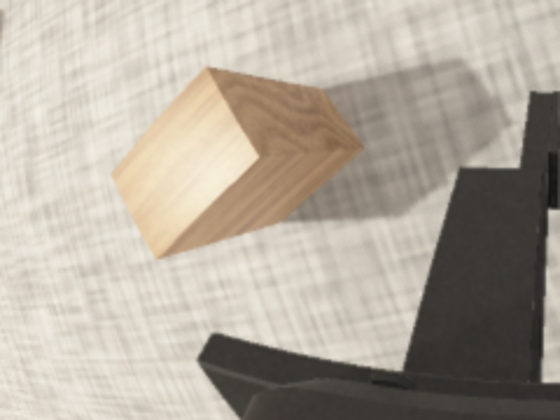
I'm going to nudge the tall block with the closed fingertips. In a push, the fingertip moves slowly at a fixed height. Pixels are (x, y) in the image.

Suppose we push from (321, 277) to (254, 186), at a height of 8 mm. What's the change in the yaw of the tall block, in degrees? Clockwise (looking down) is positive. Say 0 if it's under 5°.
39
